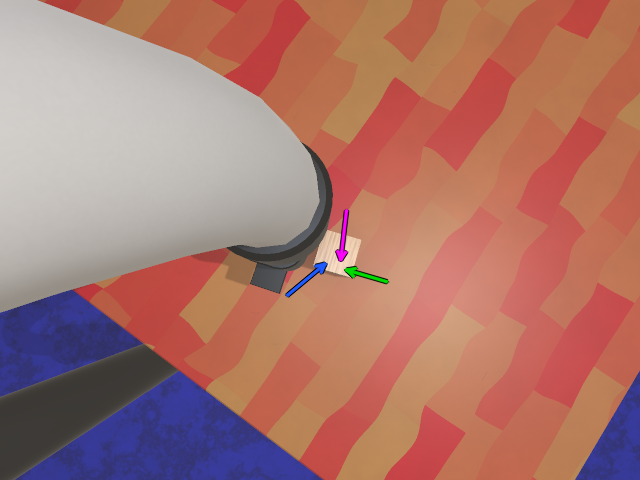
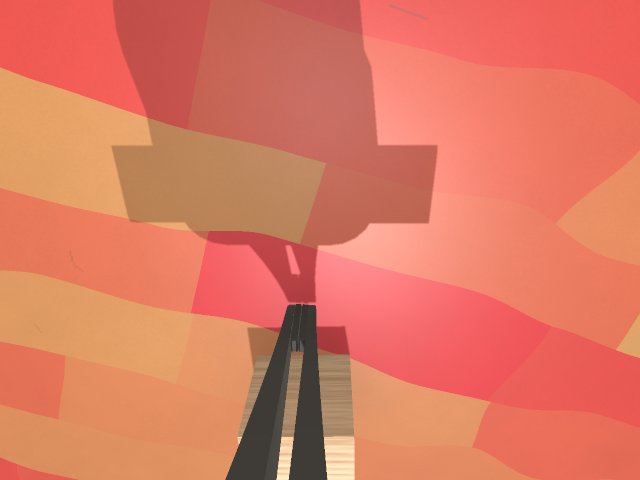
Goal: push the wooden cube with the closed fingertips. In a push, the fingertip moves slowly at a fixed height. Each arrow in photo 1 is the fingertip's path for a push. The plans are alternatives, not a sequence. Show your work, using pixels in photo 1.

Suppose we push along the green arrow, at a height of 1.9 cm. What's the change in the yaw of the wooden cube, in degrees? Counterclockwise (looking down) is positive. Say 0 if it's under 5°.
Center of mass: [336, 254]
Path: [386, 281] to [346, 270]
Looking along the push, its line passes 1.1 cm left of the center of mass.
Pushing on the left turns it clockwise.
Answer: -8

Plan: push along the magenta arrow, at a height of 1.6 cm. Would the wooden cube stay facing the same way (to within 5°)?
Center of mass: [336, 254]
Path: [346, 210] to [340, 259]
Looking along the push, its line passes 0.5 cm left of the center of mass.
Pushing on the left turns it clockwise.
Answer: No
